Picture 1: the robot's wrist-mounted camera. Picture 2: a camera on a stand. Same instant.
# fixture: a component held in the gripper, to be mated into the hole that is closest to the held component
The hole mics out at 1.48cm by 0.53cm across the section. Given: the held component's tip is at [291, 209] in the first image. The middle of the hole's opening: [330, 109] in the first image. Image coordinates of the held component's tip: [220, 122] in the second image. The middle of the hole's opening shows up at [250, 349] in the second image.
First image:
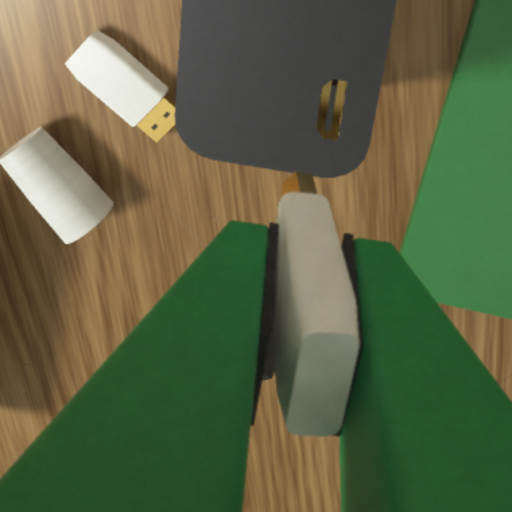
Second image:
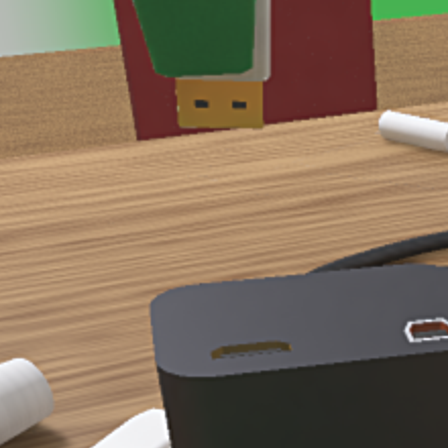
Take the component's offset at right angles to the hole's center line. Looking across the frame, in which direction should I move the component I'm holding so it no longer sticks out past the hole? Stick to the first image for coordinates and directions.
To the right.
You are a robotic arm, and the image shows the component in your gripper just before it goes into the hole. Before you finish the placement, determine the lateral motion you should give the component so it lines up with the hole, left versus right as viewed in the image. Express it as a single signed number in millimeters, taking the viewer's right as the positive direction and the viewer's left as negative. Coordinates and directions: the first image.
+4 mm
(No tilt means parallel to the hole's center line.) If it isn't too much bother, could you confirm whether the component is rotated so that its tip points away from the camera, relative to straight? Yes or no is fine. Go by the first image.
Yes
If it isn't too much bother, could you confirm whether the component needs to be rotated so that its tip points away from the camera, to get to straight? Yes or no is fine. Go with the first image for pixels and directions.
No
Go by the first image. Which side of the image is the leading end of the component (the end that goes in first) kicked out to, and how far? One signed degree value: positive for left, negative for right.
11°
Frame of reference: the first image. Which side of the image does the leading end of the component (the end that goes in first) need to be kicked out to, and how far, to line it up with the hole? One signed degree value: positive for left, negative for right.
-11°
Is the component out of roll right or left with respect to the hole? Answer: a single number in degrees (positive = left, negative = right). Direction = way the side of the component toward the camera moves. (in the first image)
-2
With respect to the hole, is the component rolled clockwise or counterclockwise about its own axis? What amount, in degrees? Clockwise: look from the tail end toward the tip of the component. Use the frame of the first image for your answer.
2° clockwise
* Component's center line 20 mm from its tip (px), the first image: [304, 284]
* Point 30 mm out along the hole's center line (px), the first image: [320, 180]
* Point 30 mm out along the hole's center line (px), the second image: [230, 190]
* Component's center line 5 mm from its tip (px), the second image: [219, 94]
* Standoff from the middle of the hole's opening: 40 mm
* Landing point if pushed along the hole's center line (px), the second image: [249, 340]
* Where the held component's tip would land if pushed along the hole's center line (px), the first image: [313, 106]
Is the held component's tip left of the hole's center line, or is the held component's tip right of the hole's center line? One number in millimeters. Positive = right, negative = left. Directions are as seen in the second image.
0
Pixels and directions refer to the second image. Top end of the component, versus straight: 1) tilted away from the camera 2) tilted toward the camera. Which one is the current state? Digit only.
2
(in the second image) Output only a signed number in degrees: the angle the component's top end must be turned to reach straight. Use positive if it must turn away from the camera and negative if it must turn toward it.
11
